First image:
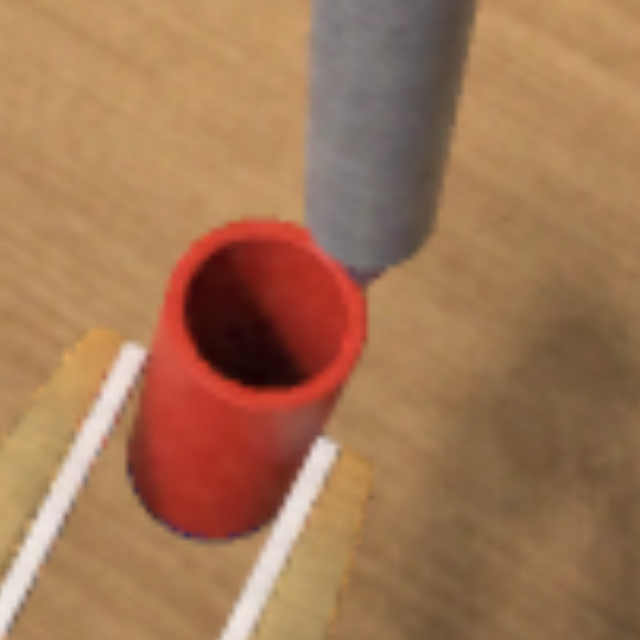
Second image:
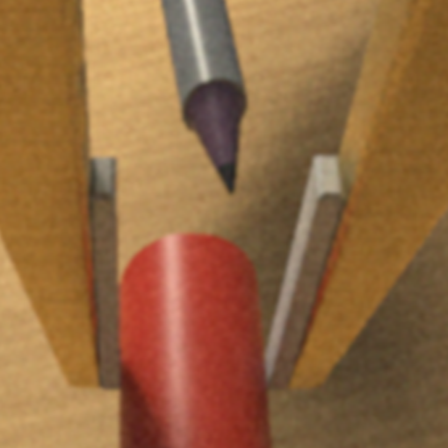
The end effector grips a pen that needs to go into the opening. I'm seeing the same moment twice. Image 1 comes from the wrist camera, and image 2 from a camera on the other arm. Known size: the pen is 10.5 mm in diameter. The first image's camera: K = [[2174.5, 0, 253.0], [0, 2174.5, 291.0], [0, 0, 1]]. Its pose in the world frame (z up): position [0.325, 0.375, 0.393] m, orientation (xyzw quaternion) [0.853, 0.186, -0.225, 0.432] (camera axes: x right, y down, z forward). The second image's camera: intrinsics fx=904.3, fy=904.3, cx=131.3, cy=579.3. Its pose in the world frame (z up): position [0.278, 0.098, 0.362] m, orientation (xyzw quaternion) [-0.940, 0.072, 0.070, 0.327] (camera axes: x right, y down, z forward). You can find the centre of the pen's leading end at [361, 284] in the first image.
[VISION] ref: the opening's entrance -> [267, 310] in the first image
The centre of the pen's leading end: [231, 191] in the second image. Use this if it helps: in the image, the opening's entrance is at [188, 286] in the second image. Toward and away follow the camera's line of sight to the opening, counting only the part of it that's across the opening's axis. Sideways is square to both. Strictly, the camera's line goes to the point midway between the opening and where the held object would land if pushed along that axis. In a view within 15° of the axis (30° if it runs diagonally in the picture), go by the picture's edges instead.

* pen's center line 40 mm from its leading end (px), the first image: [384, 78]
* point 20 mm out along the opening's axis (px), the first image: [300, 223]
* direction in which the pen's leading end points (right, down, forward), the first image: [0.01, 0.35, 0.94]
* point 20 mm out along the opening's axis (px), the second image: [184, 190]
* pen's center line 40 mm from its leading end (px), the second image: [194, 10]
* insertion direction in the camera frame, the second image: [0.00, 0.88, -0.48]
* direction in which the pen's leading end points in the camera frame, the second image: [0.11, 0.92, -0.39]
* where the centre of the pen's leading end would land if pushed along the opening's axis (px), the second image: [238, 277]
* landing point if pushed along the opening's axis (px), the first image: [327, 357]
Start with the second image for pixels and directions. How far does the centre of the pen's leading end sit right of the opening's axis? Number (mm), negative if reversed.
7.0
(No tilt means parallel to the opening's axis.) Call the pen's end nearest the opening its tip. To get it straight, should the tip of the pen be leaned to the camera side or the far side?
Lean it 6° to the camera side.
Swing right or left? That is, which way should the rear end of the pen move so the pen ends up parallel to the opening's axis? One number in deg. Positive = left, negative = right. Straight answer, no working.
-6
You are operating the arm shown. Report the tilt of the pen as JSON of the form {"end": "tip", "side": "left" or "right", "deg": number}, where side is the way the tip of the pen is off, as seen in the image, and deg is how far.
{"end": "tip", "side": "right", "deg": 6}
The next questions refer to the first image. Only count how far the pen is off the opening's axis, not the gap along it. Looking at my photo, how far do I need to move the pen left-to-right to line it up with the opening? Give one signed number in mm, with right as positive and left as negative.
-6.8 mm
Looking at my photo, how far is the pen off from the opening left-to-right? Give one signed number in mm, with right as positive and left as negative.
+6.8 mm
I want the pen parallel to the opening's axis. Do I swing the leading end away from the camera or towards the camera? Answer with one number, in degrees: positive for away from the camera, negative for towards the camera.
-5
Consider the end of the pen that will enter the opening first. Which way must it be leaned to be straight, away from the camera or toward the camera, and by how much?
Toward the camera, 5°
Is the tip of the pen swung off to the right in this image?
Yes.
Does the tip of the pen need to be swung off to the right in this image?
No.
